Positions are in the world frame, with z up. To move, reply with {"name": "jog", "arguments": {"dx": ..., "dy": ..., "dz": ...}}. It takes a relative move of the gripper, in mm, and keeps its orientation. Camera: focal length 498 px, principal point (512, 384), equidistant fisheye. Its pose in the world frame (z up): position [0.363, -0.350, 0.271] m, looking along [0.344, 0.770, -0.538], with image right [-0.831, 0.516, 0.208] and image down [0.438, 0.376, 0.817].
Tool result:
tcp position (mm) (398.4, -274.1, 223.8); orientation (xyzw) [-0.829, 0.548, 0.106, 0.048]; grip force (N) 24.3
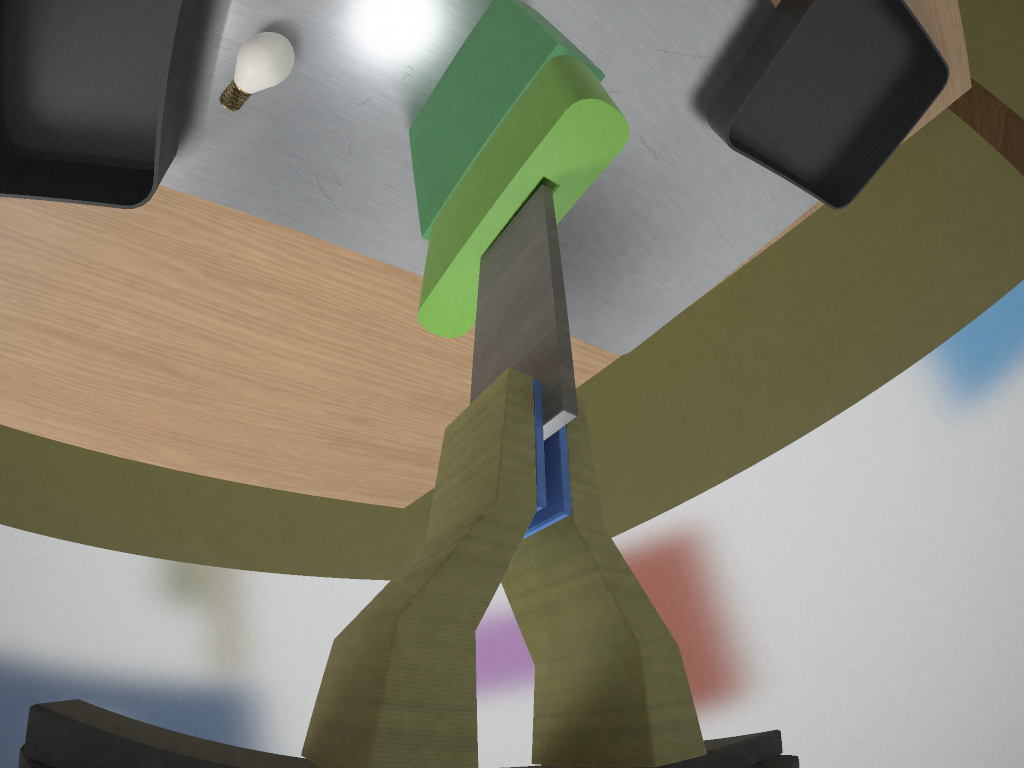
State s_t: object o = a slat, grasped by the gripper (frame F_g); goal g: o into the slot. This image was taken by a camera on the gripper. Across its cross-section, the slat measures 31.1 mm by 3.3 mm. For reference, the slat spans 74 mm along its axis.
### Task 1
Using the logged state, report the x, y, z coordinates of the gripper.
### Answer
(398.4, -274.1, 223.8)

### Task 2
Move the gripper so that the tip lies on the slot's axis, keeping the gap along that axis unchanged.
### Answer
{"name": "jog", "arguments": {"dx": -0.6, "dy": 1.2, "dz": 0.3}}

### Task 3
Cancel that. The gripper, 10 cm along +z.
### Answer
{"name": "jog", "arguments": {"dx": 0.0, "dy": 0.0, "dz": 100.0}}
